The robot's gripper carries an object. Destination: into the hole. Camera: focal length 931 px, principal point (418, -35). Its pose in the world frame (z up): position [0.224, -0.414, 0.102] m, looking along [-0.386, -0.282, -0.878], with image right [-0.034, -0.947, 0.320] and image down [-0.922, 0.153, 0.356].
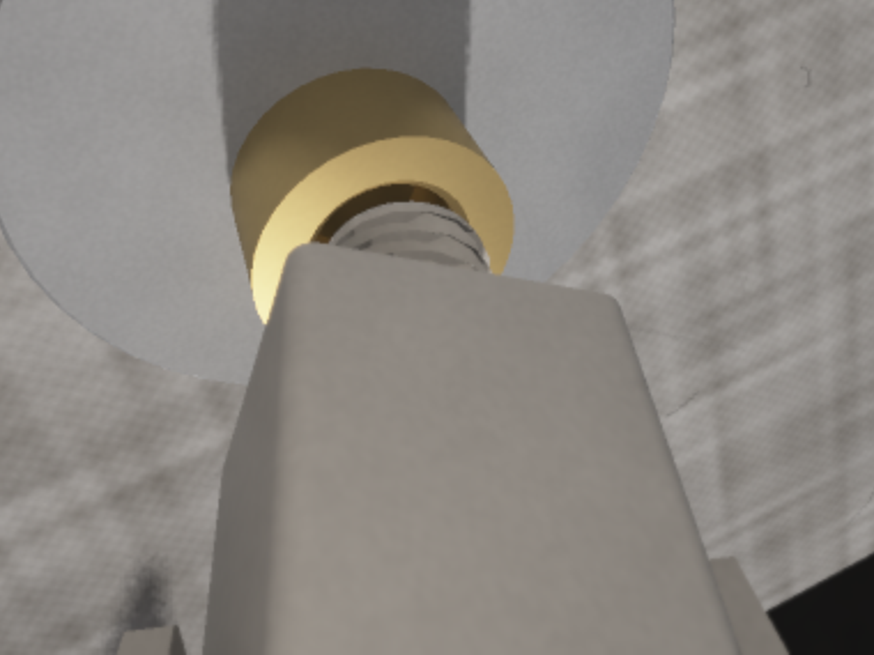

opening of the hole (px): (388, 256)
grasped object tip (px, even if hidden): (403, 265)
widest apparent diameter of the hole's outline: 157 px
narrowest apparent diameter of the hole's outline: 118 px
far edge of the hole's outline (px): (413, 307)
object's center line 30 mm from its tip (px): (434, 594)
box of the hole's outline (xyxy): [313, 190, 460, 318]
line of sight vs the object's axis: 42 degrees
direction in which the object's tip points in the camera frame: [-0.08, -0.40, 0.91]
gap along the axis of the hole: 12.1 mm
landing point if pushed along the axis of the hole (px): (368, 191)

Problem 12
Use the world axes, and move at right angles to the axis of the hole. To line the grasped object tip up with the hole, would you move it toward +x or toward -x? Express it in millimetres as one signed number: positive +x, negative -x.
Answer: -9.0

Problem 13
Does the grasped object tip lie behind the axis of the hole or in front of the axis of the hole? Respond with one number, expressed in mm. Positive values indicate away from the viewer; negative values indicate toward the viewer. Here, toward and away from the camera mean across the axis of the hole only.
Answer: -9.1

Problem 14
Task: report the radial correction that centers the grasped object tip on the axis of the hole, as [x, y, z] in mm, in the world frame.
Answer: [-9.0, -1.8, 0.0]

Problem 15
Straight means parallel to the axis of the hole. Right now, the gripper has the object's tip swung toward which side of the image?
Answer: Right

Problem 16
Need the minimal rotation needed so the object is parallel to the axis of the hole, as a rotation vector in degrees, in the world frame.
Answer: [14, 1, 0]
